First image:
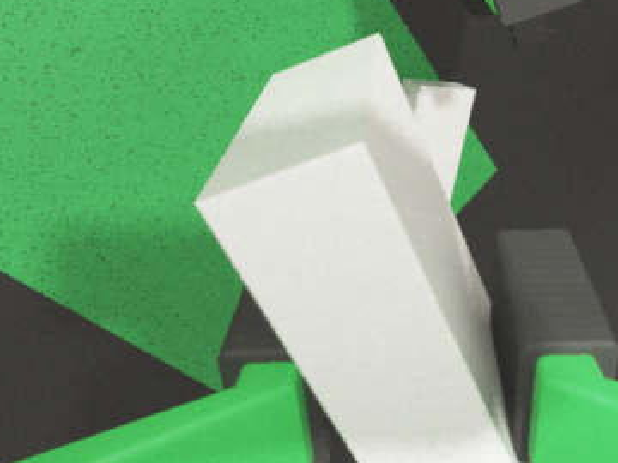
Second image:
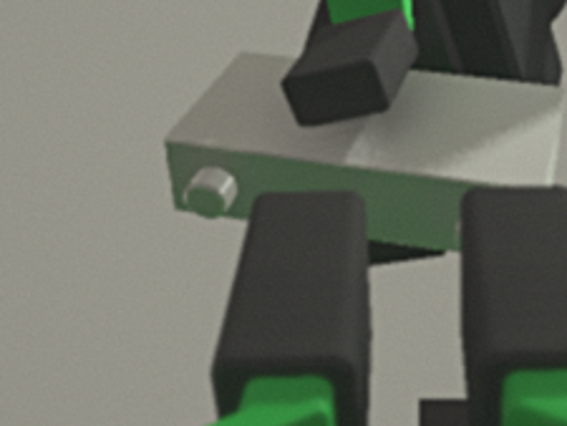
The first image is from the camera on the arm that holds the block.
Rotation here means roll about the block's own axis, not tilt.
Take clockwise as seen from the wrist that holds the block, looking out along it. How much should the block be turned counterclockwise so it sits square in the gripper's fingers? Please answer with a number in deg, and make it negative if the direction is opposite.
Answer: -20
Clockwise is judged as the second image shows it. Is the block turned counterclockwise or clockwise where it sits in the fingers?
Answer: Clockwise
